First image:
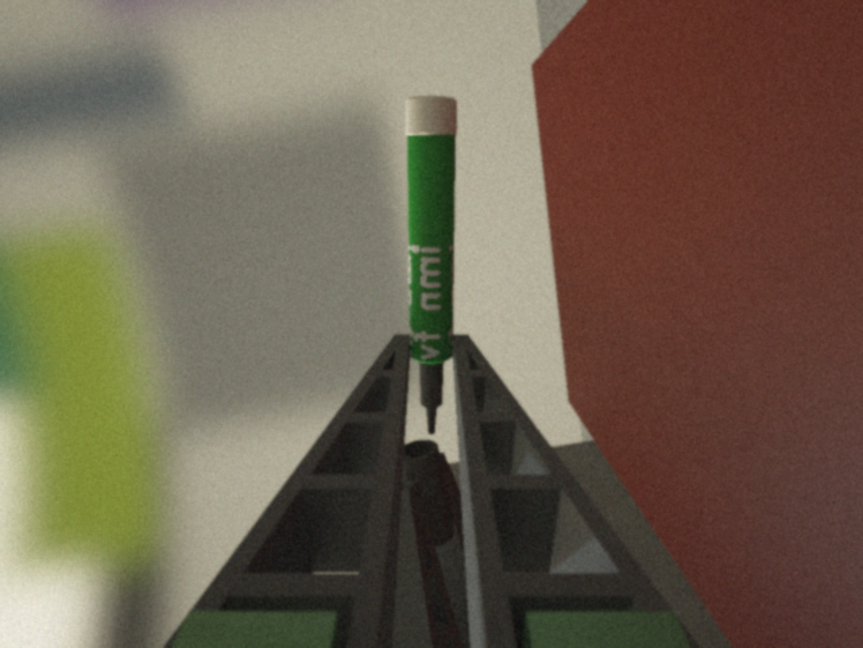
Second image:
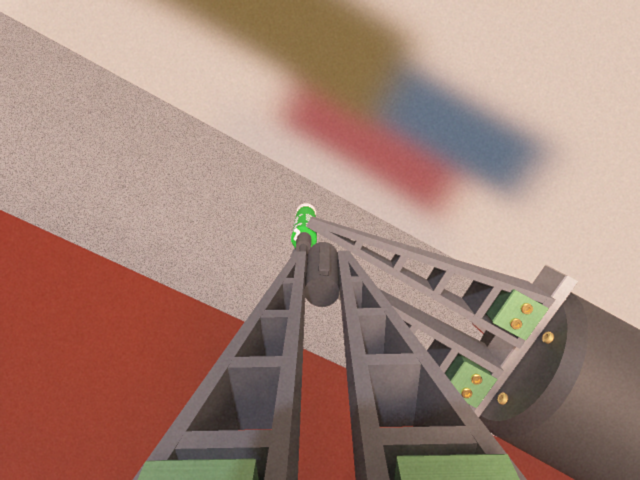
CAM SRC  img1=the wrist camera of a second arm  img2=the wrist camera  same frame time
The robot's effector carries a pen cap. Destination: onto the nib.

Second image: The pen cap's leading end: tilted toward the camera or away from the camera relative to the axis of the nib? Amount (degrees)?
toward, 10 degrees

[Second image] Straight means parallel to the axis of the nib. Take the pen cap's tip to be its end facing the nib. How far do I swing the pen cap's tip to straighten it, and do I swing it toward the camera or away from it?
10°, away from the camera

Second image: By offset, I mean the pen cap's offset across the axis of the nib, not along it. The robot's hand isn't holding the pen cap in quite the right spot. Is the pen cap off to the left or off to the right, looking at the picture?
It's off to the right.

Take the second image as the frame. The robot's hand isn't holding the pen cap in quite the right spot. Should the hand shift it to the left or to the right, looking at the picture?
It should shift it to the left.

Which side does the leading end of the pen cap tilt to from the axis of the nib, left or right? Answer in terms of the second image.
right

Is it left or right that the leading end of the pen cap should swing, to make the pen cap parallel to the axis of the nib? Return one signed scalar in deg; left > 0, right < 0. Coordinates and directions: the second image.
2
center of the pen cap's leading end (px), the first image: (418, 448)
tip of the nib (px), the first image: (431, 433)
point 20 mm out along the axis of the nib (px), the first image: (431, 489)
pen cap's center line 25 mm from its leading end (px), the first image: (432, 522)
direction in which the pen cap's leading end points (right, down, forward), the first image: [-0.17, -0.96, -0.24]
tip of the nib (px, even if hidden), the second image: (302, 254)
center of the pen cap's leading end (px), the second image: (322, 254)
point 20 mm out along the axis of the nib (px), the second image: (301, 270)
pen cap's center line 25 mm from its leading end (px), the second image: (322, 286)
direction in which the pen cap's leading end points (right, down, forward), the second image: [0.02, -0.41, 0.91]
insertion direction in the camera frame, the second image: [-0.02, -0.25, 0.97]
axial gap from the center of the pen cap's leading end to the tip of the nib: 1 mm
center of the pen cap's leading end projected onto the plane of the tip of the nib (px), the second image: (322, 254)
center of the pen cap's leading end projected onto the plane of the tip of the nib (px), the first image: (418, 445)

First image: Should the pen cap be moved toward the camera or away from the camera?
away from the camera
